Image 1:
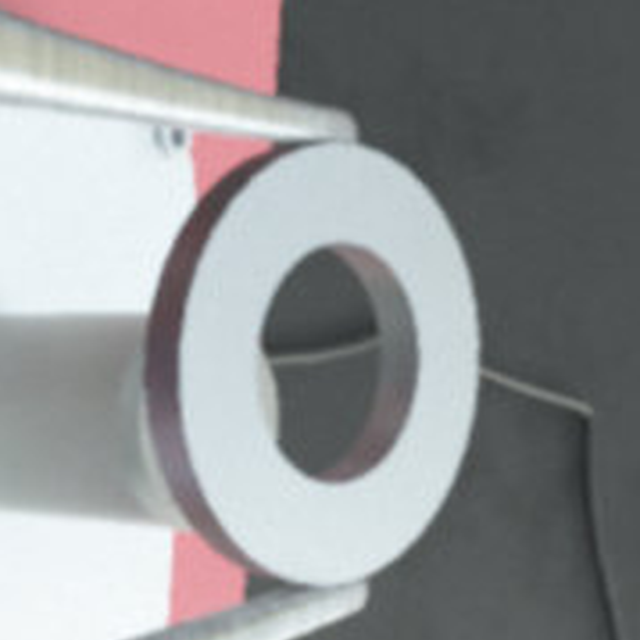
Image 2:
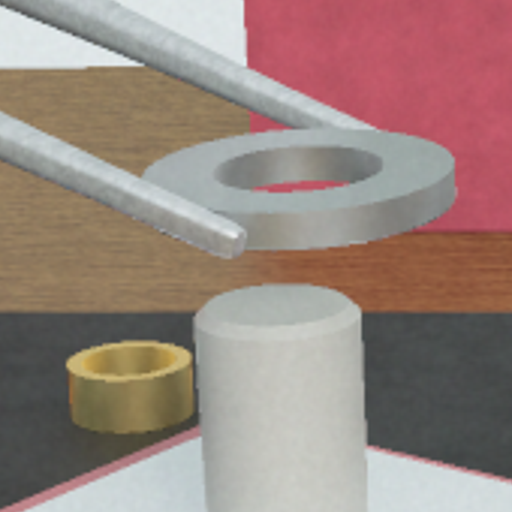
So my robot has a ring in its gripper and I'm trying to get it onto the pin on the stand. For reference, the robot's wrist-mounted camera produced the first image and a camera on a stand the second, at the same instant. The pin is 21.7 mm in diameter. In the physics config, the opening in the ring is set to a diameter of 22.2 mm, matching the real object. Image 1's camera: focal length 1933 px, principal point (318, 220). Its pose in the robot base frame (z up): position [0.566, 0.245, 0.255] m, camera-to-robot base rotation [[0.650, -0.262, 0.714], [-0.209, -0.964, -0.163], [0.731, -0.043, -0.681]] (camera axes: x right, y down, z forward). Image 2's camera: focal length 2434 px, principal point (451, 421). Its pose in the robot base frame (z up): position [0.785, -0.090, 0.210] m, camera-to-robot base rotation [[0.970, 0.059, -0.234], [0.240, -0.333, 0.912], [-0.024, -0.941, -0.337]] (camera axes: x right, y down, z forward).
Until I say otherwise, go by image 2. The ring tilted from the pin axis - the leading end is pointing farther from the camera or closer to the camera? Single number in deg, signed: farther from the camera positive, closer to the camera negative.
2

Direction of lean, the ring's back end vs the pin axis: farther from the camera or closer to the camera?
Closer

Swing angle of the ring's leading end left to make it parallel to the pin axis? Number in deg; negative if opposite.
1

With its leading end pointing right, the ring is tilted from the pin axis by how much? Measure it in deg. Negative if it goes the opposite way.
1

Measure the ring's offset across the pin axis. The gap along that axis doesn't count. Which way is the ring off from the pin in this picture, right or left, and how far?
Right, 3.7 mm

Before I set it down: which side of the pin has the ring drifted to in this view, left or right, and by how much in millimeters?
Right, 3.7 millimeters

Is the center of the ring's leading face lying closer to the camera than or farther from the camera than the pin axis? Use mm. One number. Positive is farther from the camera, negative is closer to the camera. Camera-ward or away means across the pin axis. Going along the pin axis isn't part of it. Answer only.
4.6

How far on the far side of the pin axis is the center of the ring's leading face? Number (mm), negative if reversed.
4.6
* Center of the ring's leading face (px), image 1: (302, 360)
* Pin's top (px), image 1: (210, 420)
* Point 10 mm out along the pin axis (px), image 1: (284, 423)
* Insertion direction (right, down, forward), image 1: [-0.73, 0.04, 0.68]
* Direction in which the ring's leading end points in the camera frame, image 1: [-0.73, 0.01, 0.68]
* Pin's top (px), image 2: (276, 304)
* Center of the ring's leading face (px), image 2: (301, 204)
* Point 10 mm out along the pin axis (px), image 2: (273, 229)
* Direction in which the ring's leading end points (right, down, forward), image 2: [0.04, 0.93, 0.36]
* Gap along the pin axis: 12.0 mm
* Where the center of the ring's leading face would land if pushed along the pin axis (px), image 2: (305, 293)
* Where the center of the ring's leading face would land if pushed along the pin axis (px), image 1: (213, 360)

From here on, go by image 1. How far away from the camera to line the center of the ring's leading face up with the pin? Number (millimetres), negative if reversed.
-0.1
